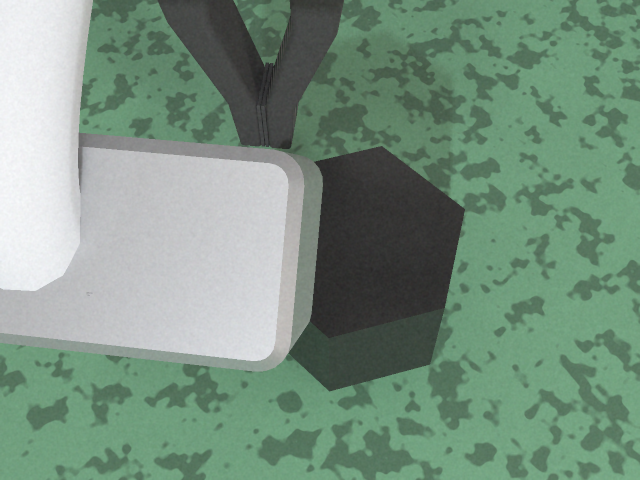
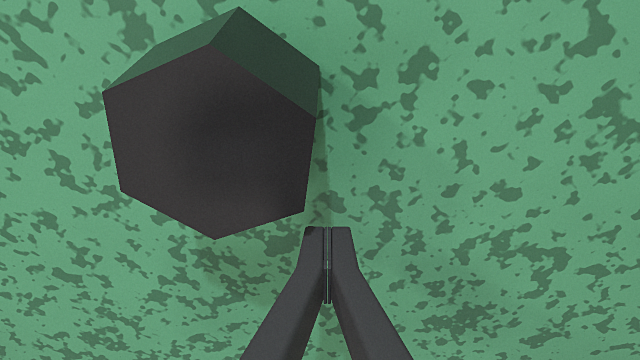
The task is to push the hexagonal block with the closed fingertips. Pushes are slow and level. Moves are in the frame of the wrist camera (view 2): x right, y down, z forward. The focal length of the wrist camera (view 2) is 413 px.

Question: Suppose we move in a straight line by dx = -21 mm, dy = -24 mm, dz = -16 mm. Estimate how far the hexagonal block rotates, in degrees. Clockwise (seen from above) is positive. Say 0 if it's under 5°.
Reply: 0

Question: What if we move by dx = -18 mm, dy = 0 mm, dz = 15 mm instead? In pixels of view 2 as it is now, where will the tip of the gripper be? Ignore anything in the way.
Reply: (282, 238)

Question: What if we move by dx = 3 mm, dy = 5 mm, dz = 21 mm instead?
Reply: (334, 248)
